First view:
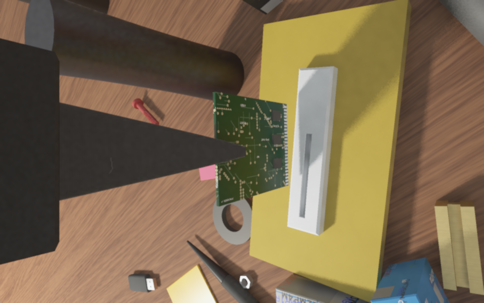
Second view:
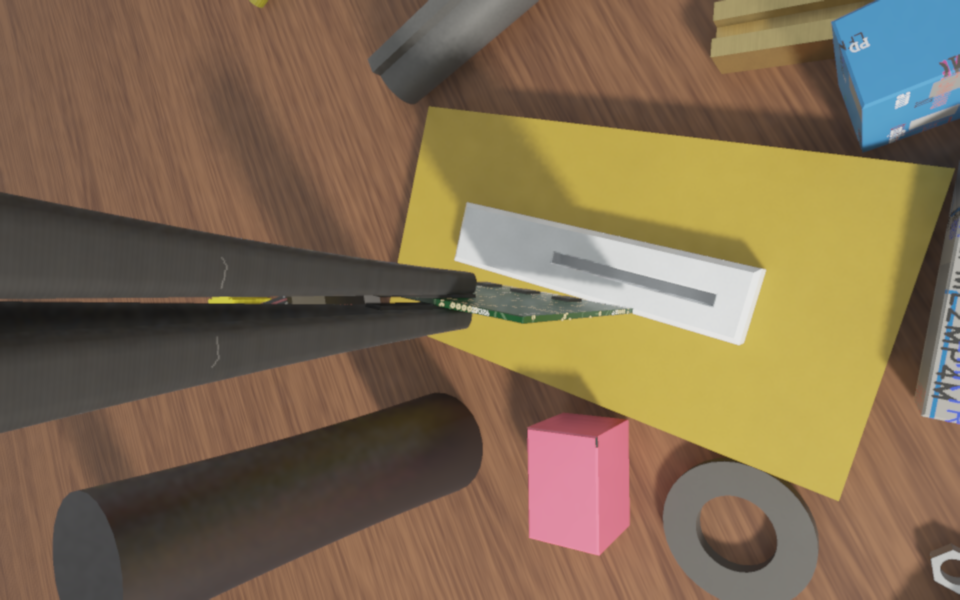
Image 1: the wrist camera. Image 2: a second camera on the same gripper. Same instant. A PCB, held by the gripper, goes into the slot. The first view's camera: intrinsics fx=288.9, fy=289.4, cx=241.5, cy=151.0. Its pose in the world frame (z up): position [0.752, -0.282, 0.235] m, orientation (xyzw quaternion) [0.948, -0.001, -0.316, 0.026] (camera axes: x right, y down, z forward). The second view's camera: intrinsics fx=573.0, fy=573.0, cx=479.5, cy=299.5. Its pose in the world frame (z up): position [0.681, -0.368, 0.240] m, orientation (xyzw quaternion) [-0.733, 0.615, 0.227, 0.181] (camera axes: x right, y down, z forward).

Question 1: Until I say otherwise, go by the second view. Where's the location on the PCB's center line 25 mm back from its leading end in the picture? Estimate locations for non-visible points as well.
[517, 297]

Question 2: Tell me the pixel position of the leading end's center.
[556, 296]

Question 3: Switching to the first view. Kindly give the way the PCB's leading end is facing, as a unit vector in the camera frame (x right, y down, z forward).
[0.60, -0.05, 0.80]

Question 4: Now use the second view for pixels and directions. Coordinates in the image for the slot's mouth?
[626, 277]

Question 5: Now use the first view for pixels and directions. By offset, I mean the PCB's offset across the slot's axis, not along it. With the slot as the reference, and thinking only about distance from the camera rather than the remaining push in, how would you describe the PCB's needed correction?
Closer to the camera

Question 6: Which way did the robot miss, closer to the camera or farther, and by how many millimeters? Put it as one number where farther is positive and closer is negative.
+6 mm

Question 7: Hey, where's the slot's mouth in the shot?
[305, 176]

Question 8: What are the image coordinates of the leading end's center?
[286, 144]

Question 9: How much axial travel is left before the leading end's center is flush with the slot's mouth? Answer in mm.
6 mm

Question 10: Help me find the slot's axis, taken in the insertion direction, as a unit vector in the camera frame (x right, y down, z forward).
[0.60, -0.05, 0.80]

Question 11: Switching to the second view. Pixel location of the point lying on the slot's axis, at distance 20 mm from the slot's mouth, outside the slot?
[602, 275]

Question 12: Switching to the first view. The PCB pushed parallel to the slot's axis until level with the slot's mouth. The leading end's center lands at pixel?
[291, 144]

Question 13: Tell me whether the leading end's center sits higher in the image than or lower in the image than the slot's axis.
higher

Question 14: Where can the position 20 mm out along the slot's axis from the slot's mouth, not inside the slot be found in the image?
[290, 180]

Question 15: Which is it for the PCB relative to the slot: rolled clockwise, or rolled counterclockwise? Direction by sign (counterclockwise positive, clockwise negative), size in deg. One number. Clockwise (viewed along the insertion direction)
6

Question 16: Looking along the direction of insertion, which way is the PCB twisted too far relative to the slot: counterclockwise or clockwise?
counterclockwise

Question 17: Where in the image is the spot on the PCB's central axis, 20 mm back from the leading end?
[270, 146]

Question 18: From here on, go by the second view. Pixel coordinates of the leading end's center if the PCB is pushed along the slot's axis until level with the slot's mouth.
[564, 296]

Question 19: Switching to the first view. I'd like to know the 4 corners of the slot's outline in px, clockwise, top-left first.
[305, 133], [311, 134], [304, 217], [299, 216]

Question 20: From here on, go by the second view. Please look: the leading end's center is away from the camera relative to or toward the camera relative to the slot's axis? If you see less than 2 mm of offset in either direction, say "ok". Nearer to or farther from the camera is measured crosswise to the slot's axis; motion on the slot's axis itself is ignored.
away
